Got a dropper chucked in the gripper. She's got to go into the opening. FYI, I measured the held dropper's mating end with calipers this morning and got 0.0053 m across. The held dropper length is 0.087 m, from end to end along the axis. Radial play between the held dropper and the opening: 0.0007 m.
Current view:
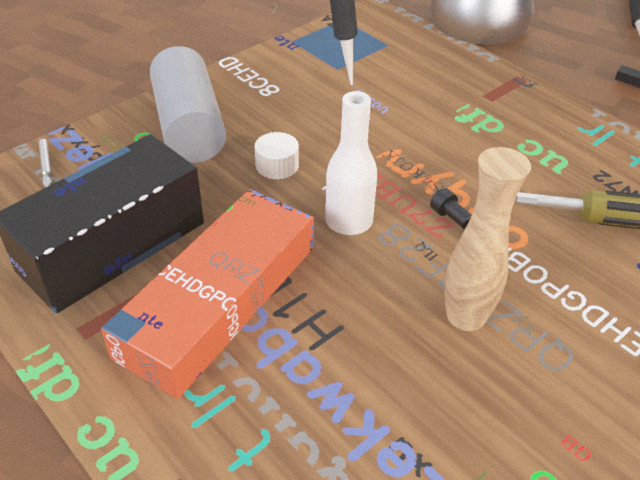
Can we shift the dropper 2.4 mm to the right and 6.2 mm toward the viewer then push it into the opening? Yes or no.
No. That move goes the wrong way. Swing the dropper's tail end 9.3° to the right and 9.4° toward the viewer, pivoting on its lower end. Move the dropper 2.4 mm to the right and 6.2 mm away from the viewer. Then slide it straight in.
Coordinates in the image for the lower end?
(351, 84)
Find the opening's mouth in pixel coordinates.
(356, 99)
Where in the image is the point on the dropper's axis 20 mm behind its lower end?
(346, 36)
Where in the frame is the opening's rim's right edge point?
(364, 99)
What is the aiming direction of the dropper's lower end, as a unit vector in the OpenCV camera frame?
[0.13, 0.81, 0.57]
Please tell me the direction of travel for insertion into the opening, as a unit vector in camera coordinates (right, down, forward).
[-0.02, 0.70, 0.71]
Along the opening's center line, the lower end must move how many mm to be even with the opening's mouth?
11.4 mm
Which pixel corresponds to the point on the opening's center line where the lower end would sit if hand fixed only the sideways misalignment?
(358, 76)
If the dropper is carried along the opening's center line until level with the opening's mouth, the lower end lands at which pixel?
(350, 107)
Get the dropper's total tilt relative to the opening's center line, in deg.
13.2
